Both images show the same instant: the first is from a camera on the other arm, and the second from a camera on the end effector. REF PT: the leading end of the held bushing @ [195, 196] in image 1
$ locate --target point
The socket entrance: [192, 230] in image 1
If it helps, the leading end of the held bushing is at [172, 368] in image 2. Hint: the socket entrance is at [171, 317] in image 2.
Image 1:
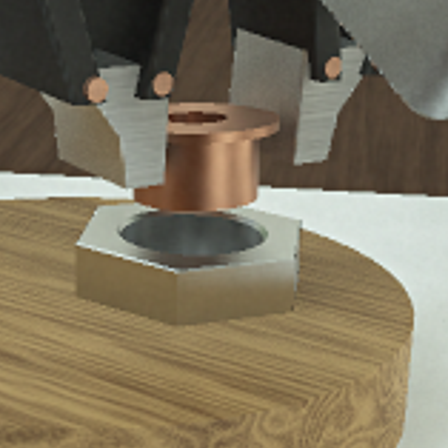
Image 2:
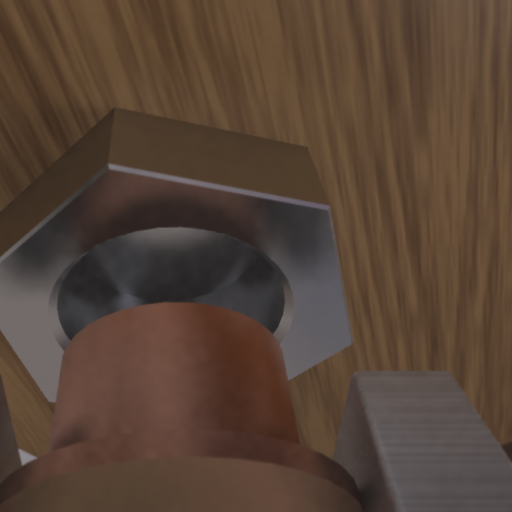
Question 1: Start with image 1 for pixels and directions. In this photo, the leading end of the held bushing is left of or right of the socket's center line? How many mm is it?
0 mm

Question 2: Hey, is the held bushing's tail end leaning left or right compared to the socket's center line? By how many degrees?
3 degrees left

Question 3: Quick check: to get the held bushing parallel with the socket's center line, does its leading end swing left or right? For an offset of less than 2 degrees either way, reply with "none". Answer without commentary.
Left

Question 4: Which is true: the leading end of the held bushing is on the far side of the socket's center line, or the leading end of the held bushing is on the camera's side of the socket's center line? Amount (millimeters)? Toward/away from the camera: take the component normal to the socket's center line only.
1 mm to the camera's side

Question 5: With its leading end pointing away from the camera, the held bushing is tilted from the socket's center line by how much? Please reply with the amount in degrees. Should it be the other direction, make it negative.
-4

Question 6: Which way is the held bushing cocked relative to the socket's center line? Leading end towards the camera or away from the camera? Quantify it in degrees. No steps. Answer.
4 degrees towards
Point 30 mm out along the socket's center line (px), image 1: [196, 91]
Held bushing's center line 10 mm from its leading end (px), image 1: [194, 149]
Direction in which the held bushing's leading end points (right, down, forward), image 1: [-0.01, 0.94, 0.33]
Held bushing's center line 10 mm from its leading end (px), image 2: [174, 461]
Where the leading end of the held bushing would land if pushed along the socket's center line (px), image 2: [171, 314]
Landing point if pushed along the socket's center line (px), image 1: [194, 231]
